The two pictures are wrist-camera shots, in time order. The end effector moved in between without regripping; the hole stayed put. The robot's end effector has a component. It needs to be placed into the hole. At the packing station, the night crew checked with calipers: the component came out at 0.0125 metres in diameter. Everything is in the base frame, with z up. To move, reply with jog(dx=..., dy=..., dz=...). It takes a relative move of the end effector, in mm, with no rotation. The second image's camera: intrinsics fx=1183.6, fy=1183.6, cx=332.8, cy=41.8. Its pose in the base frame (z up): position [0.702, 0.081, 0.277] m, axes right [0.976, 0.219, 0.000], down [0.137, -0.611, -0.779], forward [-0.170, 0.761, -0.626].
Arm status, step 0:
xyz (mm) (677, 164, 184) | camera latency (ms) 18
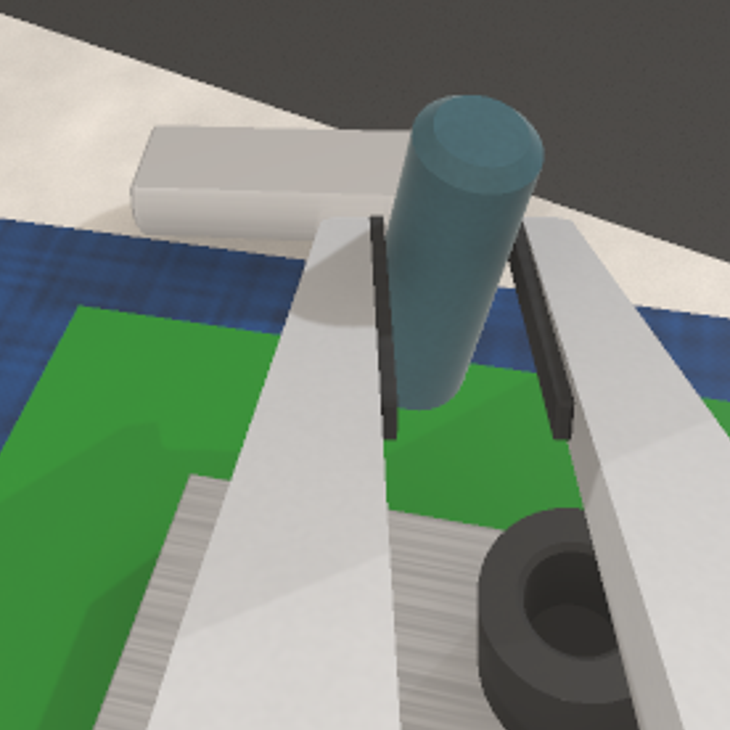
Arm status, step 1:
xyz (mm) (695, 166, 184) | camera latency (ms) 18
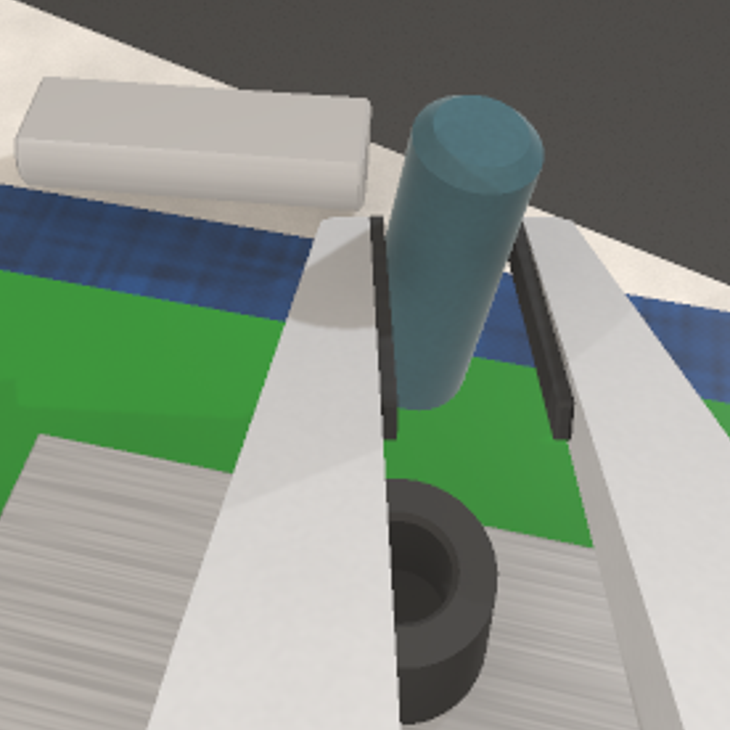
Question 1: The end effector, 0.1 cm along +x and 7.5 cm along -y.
jog(dx=1, dy=-75, dz=0)
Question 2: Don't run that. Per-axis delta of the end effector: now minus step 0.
(18, 2, 0)
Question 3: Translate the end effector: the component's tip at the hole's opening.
jog(dx=1, dy=-7, dz=-31)
